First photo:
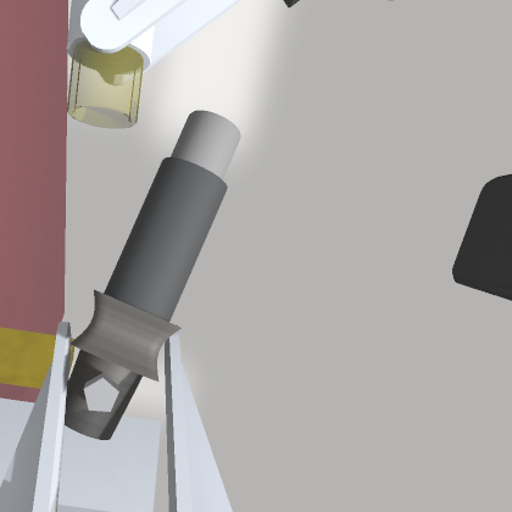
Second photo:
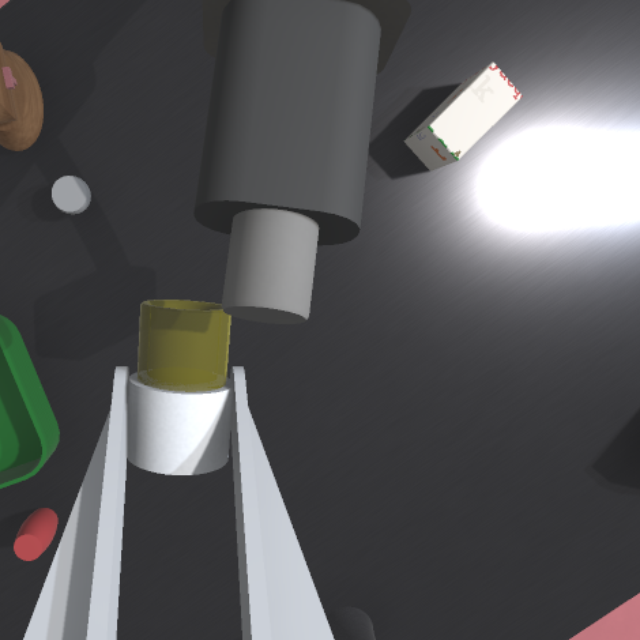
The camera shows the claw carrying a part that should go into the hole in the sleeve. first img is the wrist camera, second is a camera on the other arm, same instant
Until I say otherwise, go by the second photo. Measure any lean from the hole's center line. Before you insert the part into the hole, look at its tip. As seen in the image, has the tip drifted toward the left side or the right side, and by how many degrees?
The left side, 3 degrees

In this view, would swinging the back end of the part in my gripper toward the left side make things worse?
No
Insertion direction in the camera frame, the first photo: [0.12, -0.99, -0.05]
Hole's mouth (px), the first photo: [102, 117]
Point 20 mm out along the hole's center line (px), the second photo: [192, 195]
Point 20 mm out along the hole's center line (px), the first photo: [92, 200]
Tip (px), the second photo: [264, 315]

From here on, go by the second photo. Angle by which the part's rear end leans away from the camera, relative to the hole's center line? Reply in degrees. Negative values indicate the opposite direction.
17

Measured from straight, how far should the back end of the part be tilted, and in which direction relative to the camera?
17°, toward the camera
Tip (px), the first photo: [215, 125]

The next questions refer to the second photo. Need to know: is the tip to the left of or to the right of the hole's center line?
Right

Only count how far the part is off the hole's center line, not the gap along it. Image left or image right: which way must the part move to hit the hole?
Image left
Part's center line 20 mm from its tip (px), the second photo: [280, 183]
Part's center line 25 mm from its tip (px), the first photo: [170, 228]
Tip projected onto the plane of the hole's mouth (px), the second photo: [263, 330]

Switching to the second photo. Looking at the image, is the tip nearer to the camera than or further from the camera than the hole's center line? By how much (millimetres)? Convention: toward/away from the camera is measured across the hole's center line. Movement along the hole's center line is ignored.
Nearer, 26.0 mm

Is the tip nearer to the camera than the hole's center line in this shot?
Yes
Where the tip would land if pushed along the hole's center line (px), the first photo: [216, 115]
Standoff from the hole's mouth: 2.2 mm
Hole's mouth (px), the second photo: [186, 304]

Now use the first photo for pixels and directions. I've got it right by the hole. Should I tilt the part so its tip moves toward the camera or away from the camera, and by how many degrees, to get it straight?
Tip toward the camera, 4°

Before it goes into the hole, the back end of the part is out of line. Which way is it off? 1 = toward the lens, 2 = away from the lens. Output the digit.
1
